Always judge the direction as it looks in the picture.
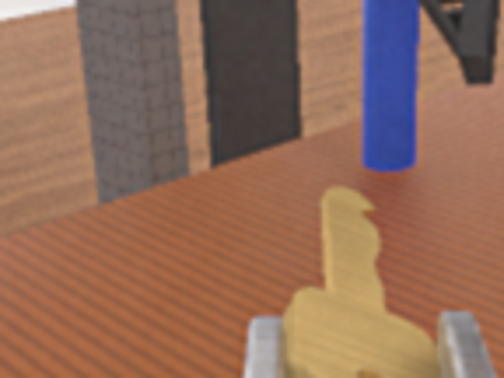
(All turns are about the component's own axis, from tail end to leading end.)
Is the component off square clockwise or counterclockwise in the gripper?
Clockwise

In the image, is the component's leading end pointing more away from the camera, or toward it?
Away

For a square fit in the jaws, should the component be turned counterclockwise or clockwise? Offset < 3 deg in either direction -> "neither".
Counterclockwise
